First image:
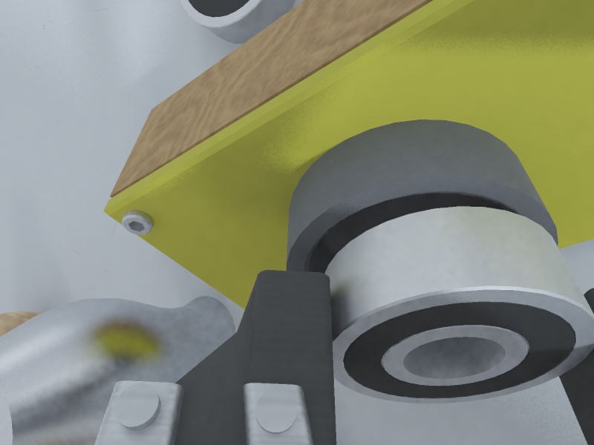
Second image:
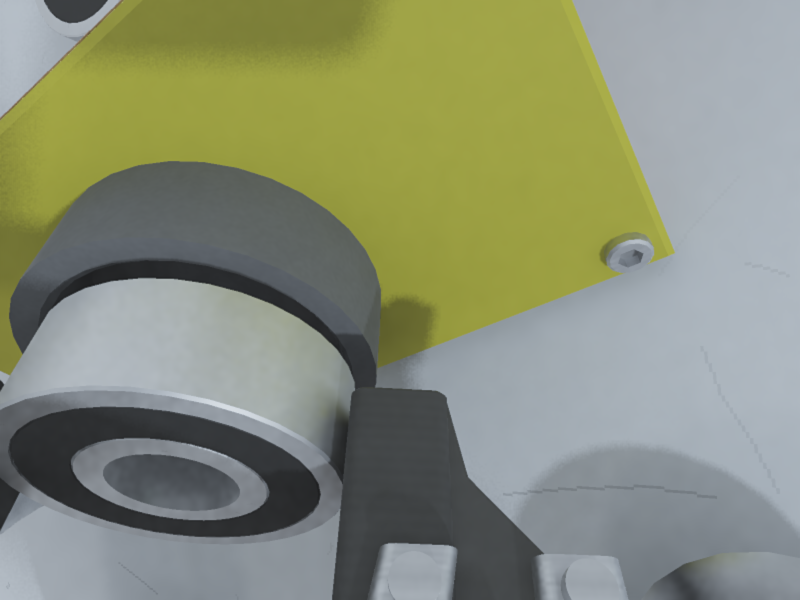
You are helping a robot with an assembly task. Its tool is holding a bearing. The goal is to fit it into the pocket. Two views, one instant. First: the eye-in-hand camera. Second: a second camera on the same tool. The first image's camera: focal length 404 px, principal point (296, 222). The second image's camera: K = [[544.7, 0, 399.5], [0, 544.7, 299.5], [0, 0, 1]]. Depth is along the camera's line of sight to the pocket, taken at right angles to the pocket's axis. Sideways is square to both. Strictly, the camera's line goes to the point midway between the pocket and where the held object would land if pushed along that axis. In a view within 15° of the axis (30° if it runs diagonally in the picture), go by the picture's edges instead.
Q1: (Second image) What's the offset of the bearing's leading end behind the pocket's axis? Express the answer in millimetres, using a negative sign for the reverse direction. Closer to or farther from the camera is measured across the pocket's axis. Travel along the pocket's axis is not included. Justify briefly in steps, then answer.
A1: The second image: leading end at (204, 384), pocket at (203, 369)
The first image: leading end at (434, 285), pocket at (414, 273)
Let g be the gap along the axis, d the offset away from the second image's camera, and s the offset to the right in the second image
s ≈ 0.7 mm
In the second image it looks 1.9 mm out along the axis: 0.84 g + 0.54 d = 1.9
In the first image it looks 2.9 mm across the axis (right is positive): -0.68 d + 0.73 s = 2.9
Solving: g = 4.5 mm, d = -3.5 mm
=> -3.5
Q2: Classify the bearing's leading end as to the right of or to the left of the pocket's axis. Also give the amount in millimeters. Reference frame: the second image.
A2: right, 0.7 mm
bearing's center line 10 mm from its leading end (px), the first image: (447, 338)
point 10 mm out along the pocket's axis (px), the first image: (424, 322)
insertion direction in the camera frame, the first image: [0.02, -0.74, 0.68]
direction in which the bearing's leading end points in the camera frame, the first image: [0.02, -0.74, 0.68]
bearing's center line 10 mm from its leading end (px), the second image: (182, 456)
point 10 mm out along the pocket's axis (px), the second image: (182, 434)
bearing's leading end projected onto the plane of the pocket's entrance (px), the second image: (213, 357)
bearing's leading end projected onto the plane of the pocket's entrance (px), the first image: (429, 265)
